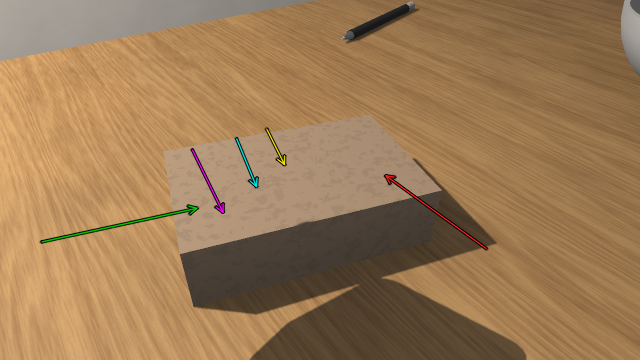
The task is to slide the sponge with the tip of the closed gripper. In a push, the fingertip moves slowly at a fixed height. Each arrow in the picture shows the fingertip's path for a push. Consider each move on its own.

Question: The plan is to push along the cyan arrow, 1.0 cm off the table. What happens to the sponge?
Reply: It slides, and turns counterclockwise by about 15° (seen from above).

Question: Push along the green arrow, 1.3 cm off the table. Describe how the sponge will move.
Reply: It slides along with almost no turn.
